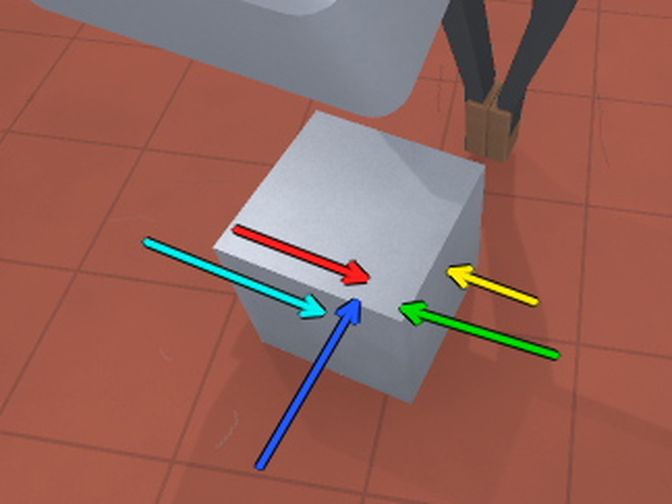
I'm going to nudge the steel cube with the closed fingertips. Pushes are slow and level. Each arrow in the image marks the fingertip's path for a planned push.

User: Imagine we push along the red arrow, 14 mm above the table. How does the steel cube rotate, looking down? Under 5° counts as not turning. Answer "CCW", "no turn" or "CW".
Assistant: no turn
